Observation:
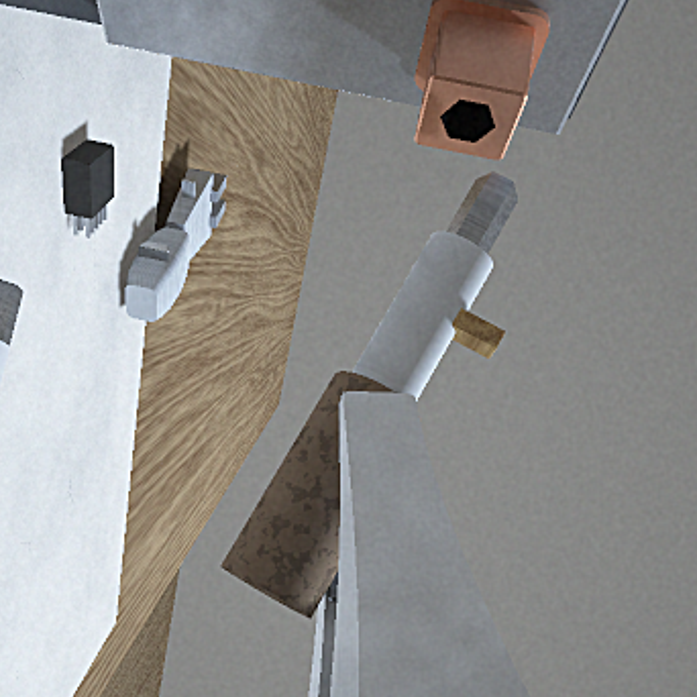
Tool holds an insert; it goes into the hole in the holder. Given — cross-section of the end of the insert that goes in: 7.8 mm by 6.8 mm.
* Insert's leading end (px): (497, 188)
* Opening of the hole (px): (467, 121)
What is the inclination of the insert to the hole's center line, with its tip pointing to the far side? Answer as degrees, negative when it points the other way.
-4
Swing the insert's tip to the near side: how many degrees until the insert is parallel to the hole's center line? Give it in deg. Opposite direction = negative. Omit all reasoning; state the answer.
-4
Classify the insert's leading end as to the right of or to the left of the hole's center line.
Right
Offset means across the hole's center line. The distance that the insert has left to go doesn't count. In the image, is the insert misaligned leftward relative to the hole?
No
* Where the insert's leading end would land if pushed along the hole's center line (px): (501, 159)
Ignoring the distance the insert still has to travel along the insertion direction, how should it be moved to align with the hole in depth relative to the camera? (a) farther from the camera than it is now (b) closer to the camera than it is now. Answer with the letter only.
b
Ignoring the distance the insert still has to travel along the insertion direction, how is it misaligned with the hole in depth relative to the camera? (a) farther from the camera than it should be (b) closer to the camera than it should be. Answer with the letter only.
a
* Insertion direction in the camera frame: [0.20, -0.92, 0.34]
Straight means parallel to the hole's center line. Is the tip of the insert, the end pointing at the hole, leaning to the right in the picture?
Yes
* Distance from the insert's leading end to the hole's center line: 10 mm
